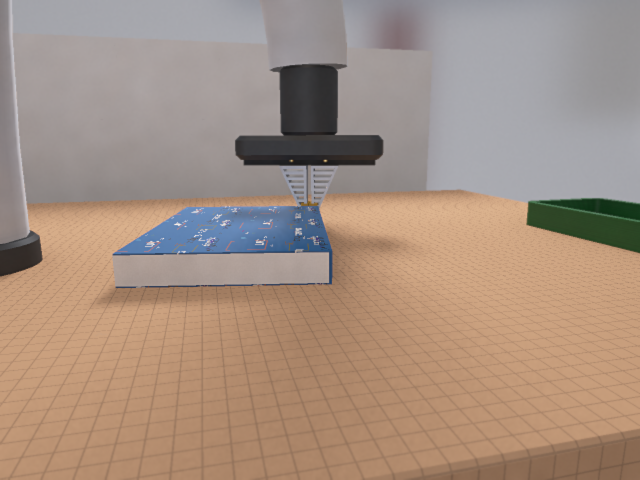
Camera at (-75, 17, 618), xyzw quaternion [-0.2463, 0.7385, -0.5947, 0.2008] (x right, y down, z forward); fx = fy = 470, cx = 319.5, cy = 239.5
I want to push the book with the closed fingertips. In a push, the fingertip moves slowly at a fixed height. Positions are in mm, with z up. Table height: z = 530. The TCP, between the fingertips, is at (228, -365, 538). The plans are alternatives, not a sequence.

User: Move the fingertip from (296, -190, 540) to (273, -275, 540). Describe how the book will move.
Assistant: It slides, and turns clockwise by about 20° (seen from above).

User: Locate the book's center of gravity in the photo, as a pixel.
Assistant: (242, 236)

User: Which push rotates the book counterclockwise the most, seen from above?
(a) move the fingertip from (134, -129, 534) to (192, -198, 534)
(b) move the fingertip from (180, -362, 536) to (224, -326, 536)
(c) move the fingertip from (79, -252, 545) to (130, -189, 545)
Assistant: (b)

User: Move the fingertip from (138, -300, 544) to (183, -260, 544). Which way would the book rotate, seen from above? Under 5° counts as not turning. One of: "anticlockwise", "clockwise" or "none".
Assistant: none

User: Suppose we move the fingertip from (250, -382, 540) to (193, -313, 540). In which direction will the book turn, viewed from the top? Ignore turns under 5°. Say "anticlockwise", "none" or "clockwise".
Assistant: clockwise
